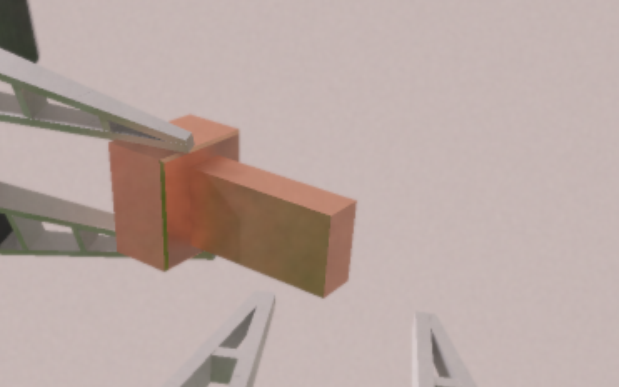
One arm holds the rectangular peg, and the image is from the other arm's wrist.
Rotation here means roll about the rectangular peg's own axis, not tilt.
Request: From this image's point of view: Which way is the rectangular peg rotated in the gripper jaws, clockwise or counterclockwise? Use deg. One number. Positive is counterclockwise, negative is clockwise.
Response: -18.3
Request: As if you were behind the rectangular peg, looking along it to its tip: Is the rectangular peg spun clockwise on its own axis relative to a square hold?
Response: No
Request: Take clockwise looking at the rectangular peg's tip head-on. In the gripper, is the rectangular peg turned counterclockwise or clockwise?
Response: Clockwise
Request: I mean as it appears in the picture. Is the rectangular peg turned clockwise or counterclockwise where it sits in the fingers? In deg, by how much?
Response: 18.3° clockwise
